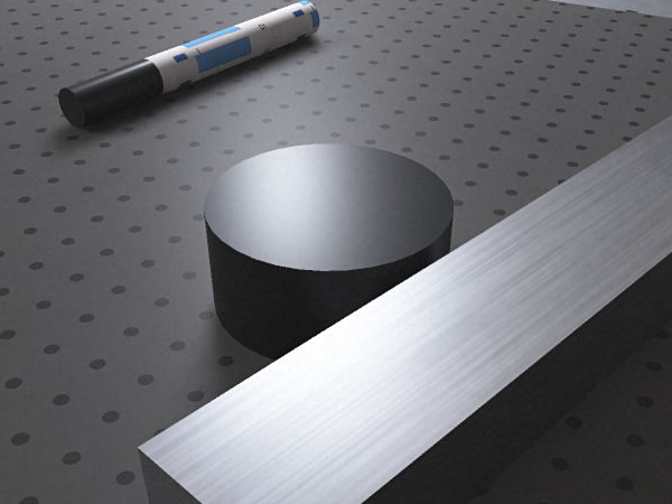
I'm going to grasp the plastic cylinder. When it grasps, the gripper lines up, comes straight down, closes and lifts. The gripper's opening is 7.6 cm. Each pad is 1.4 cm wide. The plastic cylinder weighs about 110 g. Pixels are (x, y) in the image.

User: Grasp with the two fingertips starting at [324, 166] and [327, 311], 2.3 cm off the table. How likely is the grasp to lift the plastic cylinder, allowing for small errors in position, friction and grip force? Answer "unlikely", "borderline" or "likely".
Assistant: likely
